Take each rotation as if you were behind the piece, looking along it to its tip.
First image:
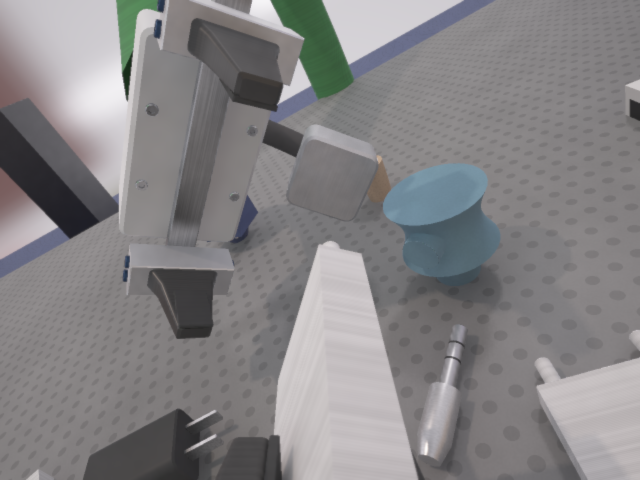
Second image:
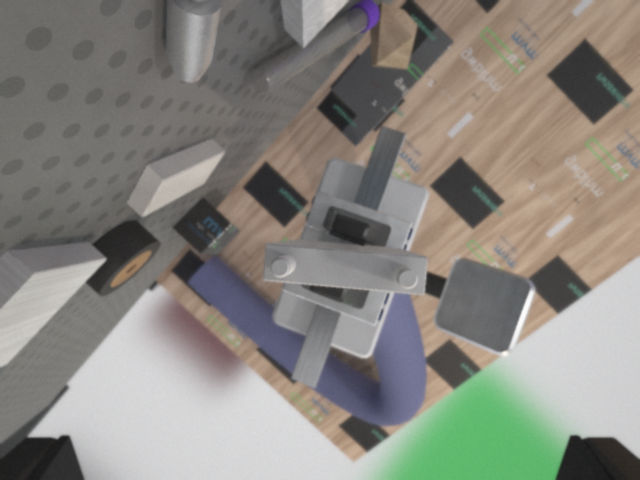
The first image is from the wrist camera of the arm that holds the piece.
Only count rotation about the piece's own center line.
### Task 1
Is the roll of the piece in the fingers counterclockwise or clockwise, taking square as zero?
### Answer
clockwise
